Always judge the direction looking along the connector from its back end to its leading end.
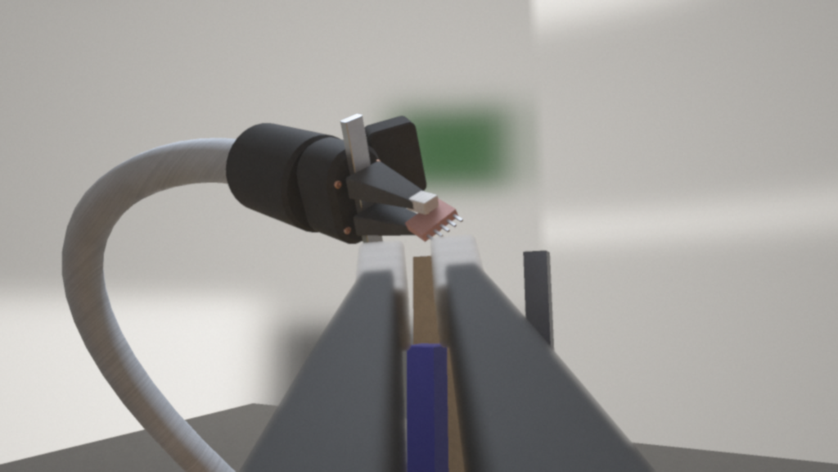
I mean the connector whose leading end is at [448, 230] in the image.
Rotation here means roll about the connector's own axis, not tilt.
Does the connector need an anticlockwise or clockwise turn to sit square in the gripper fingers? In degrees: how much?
18 degrees anticlockwise
